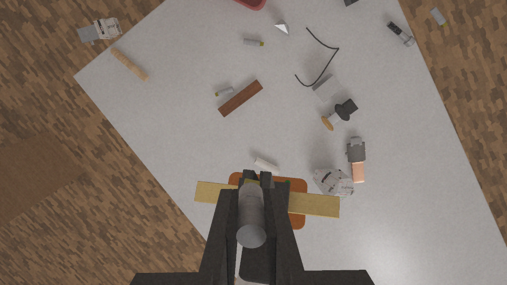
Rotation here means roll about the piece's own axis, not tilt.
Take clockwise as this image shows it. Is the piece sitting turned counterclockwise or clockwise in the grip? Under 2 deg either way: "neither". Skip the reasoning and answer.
clockwise
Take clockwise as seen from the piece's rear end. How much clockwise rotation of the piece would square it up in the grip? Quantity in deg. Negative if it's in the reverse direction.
-14
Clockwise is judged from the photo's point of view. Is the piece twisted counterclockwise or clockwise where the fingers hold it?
clockwise
